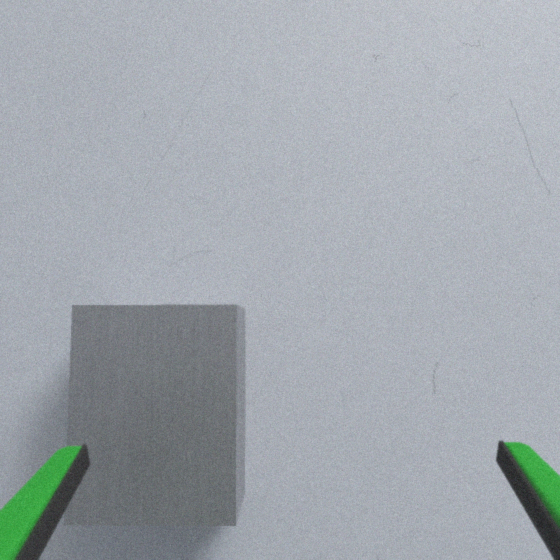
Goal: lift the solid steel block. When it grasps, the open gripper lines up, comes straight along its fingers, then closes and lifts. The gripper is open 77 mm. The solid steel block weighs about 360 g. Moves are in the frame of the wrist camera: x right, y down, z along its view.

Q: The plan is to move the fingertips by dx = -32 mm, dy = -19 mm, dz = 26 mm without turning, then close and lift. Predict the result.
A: It's held firmly, and lifts cleanly.

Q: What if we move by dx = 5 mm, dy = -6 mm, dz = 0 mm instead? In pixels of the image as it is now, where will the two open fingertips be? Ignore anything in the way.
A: [114, 421] and [522, 417]

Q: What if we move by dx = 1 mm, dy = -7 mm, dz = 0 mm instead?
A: [92, 419] and [500, 415]
